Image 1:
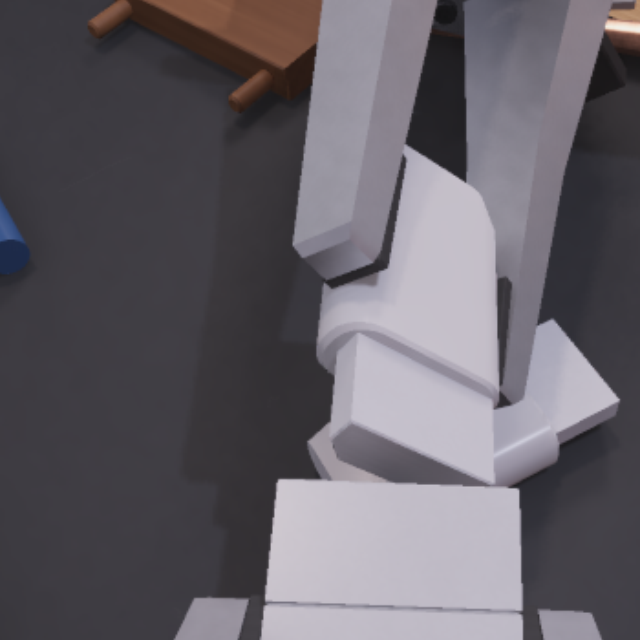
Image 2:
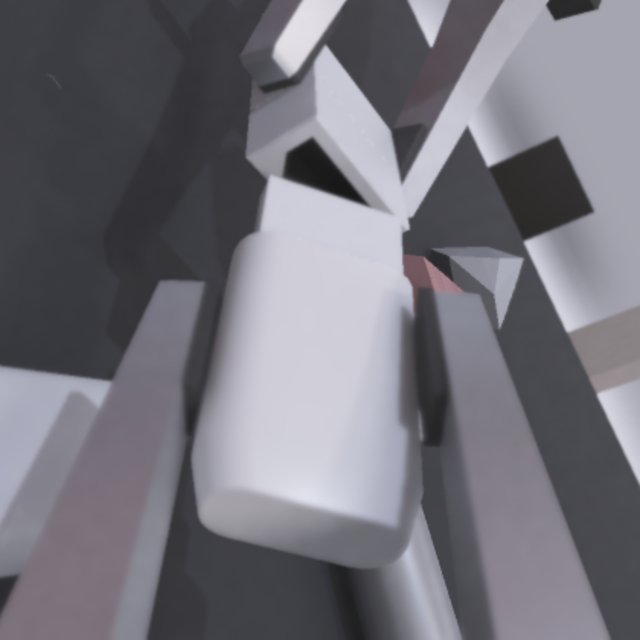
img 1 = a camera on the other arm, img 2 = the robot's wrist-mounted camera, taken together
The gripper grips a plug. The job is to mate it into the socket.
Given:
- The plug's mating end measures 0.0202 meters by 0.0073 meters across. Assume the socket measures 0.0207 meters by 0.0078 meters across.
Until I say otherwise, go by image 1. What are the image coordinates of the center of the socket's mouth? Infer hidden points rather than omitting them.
(397, 507)
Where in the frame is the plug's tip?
(406, 468)
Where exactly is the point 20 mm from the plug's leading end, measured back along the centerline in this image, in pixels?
(411, 337)
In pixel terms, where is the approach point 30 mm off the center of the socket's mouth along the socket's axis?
(406, 294)
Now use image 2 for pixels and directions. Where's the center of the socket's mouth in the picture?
(330, 196)
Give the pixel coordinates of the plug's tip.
(327, 213)
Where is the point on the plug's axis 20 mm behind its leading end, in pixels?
(319, 314)
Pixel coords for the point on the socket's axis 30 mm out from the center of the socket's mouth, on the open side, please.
(340, 339)
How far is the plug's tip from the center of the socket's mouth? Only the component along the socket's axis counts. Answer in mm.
5.2 mm
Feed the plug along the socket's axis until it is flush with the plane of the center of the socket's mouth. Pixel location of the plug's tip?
(326, 193)
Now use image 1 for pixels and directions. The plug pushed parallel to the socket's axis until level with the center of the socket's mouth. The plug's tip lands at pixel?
(405, 509)
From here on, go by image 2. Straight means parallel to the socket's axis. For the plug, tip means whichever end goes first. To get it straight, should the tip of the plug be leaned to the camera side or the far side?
Lean it 3° to the far side.
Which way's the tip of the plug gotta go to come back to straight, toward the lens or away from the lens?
Away
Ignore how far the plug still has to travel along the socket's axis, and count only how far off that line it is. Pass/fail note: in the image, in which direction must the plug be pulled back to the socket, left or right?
Right
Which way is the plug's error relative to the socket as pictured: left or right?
Left
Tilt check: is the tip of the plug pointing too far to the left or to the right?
right
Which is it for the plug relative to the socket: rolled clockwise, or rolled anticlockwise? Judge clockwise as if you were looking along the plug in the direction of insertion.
anticlockwise
